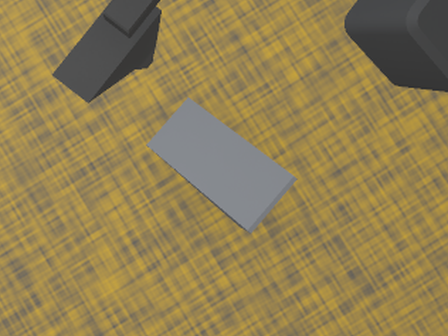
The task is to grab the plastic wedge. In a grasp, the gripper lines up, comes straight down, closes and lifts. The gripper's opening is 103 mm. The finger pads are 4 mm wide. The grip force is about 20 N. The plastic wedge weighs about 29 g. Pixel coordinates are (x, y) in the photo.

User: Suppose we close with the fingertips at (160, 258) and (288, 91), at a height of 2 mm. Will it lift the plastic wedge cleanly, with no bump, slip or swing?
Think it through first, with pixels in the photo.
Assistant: Way in: clear.
The fingers overlap it by 19 mm from their tips.
Width at the pads: 31 mm
Once gripped, the pads press on it head-on.
Weight: about 29 g
Center of mass: (229, 173), 1 mm horizontally from the middle of where it's gripped
The pads can hold that.
Answer: Yes.
